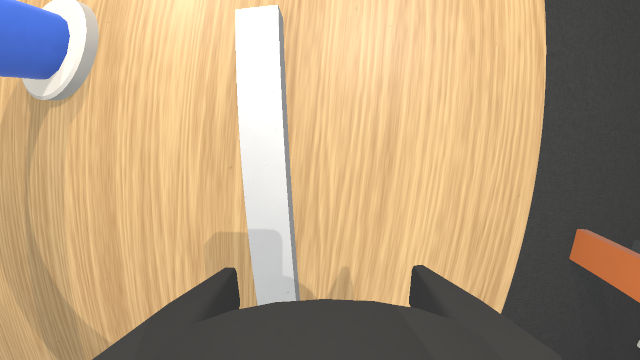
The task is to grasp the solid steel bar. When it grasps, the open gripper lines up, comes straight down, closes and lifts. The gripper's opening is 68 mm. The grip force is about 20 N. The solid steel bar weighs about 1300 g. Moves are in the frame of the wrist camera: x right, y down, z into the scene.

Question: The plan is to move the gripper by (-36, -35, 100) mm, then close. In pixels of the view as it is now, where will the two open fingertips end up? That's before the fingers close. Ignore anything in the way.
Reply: (223, 190) and (320, 189)

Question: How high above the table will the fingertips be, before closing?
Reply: 3 mm

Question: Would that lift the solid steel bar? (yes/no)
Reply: yes

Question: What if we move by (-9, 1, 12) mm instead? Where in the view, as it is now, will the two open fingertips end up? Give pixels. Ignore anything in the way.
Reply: (225, 278) and (382, 278)

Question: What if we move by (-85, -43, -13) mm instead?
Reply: (51, 178) and (179, 175)

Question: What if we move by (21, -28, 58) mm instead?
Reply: (300, 205) and (420, 203)

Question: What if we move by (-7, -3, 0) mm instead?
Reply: (222, 277) and (394, 277)

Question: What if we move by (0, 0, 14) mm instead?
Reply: (246, 276) and (401, 274)

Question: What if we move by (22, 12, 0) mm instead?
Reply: (293, 317) and (457, 308)

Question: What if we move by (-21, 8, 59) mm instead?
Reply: (228, 265) and (345, 266)
